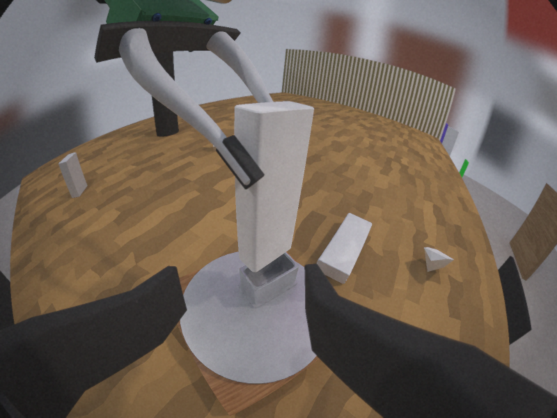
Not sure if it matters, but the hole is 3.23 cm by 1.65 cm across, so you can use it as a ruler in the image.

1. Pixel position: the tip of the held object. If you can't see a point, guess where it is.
(265, 252)

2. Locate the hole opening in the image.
(269, 267)

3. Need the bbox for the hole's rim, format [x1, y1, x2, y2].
[243, 250, 295, 287]

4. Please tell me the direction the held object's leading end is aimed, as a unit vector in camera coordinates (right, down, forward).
[-0.09, 0.79, 0.61]

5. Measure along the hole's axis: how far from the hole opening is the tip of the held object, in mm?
17.3 mm

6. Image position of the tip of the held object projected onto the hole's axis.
(271, 251)

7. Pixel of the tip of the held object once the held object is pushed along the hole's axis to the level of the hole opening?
(264, 269)

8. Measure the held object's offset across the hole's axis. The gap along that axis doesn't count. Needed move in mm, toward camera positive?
-1.6 mm

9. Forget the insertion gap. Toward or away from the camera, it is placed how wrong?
Too much toward the camera

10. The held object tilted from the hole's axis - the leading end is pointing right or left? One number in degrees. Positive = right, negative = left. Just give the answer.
0

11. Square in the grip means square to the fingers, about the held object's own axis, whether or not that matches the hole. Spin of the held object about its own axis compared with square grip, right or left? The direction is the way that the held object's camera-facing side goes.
Left

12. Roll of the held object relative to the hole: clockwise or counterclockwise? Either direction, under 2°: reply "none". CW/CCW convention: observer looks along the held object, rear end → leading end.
Counterclockwise

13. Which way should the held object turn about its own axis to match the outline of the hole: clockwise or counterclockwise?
Clockwise
